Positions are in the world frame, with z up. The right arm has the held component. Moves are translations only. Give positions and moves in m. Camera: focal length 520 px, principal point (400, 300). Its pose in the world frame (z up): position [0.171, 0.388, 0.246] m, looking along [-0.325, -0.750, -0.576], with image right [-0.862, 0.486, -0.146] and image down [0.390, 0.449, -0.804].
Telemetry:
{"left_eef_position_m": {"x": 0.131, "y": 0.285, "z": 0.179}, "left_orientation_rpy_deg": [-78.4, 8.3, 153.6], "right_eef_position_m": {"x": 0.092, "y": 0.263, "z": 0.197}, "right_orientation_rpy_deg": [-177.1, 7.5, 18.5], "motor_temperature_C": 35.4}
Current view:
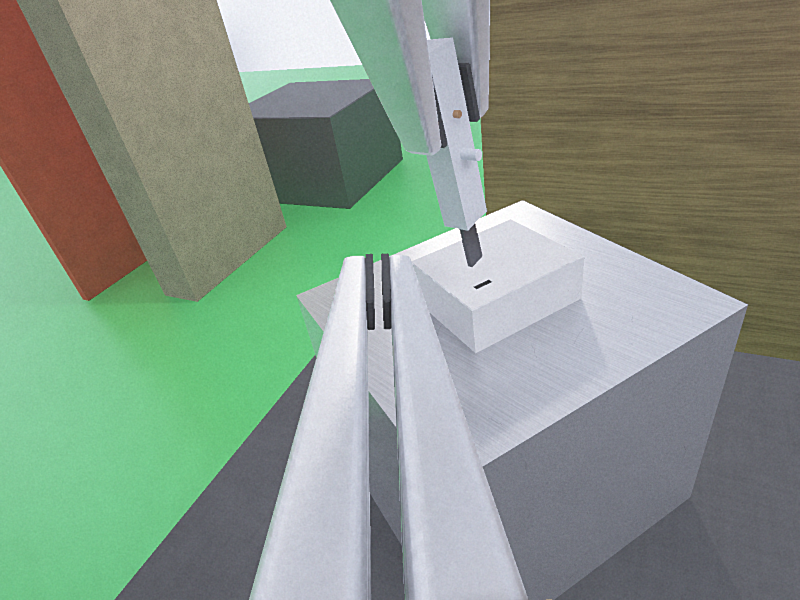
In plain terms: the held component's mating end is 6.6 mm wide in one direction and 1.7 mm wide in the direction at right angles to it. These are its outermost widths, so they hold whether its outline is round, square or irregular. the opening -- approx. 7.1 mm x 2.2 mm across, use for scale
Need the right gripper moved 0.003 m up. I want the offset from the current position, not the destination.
{"x": 0.000, "y": 0.000, "z": 0.003}
